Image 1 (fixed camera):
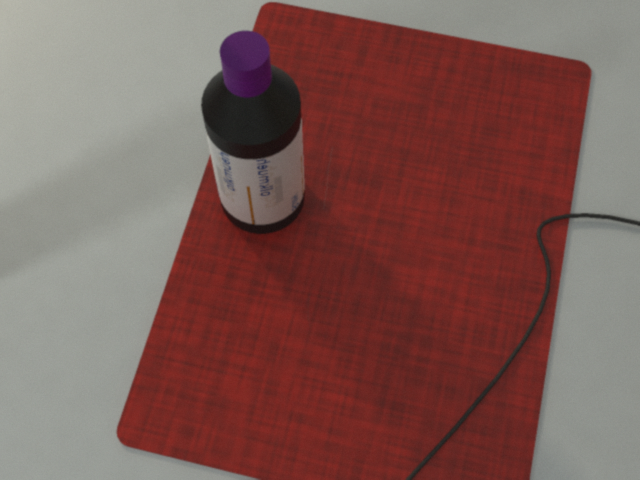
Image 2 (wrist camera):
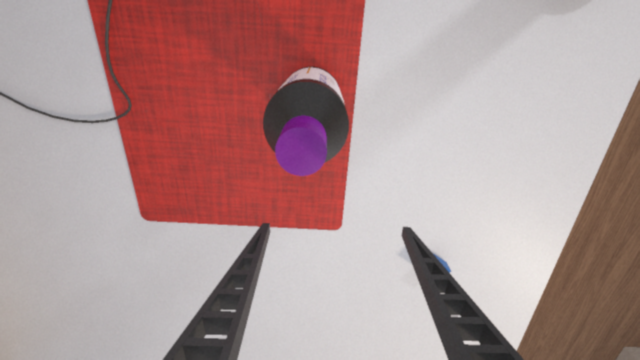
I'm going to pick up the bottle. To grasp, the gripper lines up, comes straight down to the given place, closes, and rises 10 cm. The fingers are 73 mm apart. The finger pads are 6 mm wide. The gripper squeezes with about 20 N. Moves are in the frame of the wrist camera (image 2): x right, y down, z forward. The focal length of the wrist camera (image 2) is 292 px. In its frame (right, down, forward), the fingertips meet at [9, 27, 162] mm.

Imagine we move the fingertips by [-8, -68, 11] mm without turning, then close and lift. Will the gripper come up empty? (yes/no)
yes

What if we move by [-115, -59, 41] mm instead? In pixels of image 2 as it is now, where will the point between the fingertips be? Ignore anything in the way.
[166, 134]

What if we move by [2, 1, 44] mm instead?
[336, 220]
